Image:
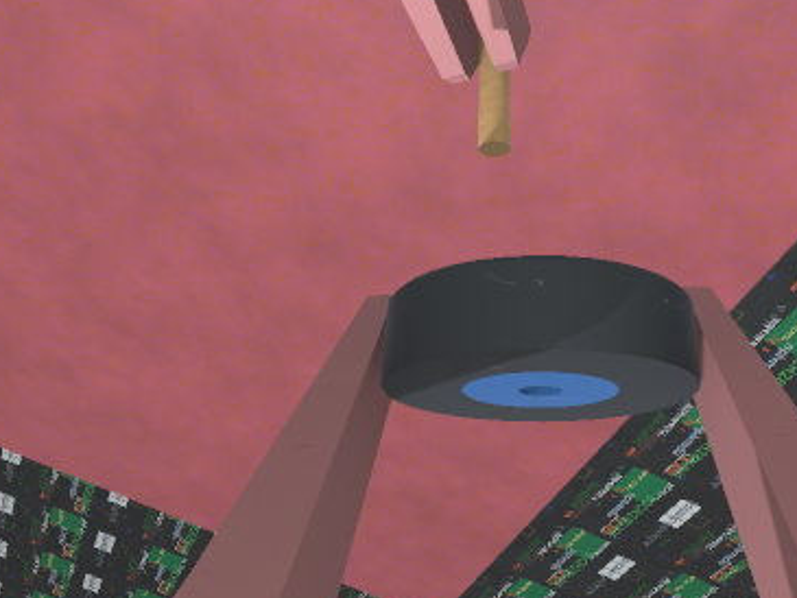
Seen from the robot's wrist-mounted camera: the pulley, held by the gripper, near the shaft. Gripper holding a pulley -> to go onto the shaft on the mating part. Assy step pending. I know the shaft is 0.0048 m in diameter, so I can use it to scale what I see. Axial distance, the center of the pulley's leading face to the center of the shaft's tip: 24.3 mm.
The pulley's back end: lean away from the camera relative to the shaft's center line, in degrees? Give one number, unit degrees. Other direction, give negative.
2

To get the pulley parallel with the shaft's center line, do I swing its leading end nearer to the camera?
no

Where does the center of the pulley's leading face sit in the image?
[540, 307]

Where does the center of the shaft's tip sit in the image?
[494, 149]

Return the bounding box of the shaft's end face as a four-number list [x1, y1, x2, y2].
[478, 141, 510, 157]

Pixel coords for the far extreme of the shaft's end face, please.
[494, 157]

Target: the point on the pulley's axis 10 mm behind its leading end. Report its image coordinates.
[540, 382]

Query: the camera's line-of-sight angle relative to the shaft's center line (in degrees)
60 degrees

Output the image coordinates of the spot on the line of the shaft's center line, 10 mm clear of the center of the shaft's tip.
[494, 210]

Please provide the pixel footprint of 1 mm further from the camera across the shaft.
3.3

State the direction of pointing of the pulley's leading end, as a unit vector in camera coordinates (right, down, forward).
[0.00, -0.88, 0.48]

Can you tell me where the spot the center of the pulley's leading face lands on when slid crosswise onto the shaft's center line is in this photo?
[494, 306]

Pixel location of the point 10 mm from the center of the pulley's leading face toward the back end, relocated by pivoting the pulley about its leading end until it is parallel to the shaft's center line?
[542, 381]

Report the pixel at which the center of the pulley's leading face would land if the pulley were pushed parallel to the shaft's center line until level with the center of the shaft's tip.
[535, 151]
